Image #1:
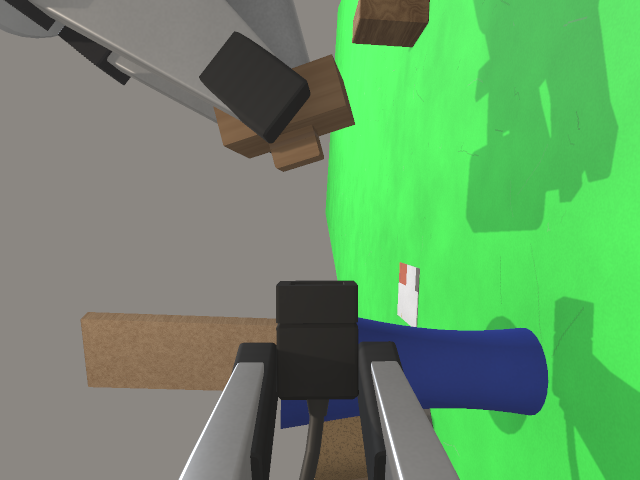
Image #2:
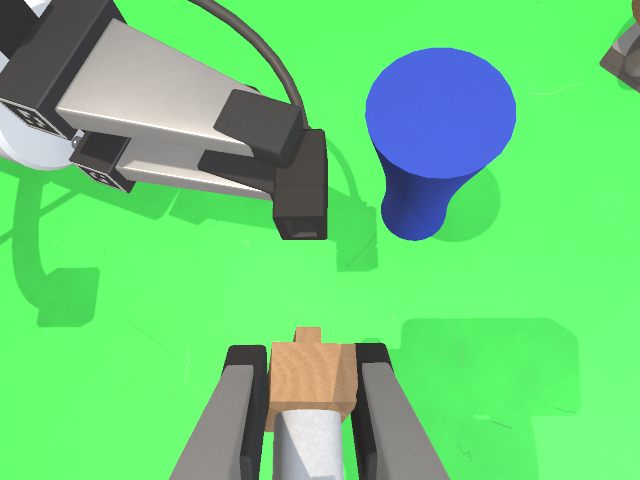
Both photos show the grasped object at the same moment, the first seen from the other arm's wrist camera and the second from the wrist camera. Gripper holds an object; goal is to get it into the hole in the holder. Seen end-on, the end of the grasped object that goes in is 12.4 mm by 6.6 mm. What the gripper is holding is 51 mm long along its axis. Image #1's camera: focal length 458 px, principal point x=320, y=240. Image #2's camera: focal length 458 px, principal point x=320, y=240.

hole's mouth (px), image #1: x=316, y=283
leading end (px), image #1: x=300, y=163
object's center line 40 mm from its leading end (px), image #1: x=263, y=23
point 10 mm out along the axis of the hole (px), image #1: x=316, y=245
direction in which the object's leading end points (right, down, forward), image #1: [0.26, 0.97, -0.05]
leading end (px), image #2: x=305, y=335
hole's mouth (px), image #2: x=301, y=229
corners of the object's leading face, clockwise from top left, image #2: x=296, y=326, x=320, y=326, x=314, y=343, x=292, y=342
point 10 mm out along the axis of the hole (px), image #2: x=300, y=261
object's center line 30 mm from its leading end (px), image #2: x=306, y=458
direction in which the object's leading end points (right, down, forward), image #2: [-0.02, -0.84, 0.55]
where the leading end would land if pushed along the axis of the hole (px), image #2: x=308, y=224
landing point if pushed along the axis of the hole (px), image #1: x=301, y=282
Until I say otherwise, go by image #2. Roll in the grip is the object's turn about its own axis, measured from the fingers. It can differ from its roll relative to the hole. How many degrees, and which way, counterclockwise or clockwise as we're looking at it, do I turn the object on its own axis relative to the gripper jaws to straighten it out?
6.8 degrees counterclockwise
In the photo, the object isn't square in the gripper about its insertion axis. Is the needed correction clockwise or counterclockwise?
Counterclockwise
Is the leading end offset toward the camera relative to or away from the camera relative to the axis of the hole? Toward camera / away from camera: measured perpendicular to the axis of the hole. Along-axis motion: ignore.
toward
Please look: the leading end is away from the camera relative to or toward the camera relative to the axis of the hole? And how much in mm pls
toward, 4.3 mm
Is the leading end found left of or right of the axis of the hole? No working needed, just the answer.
right
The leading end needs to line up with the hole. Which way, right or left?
left
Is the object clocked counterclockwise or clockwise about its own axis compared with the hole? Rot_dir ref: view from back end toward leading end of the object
clockwise
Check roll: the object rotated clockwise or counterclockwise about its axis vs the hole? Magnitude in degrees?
clockwise, 11.8 degrees
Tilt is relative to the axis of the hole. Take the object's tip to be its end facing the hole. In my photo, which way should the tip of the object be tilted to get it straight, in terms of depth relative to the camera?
Toward the camera
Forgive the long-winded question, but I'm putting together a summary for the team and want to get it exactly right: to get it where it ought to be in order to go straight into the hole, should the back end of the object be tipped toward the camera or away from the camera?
Away
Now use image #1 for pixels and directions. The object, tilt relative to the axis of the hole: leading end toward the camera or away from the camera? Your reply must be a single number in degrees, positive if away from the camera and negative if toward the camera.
-3.3
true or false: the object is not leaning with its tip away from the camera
true
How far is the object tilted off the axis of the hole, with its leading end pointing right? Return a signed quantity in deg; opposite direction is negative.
14.3
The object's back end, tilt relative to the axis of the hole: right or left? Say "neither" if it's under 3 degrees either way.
left
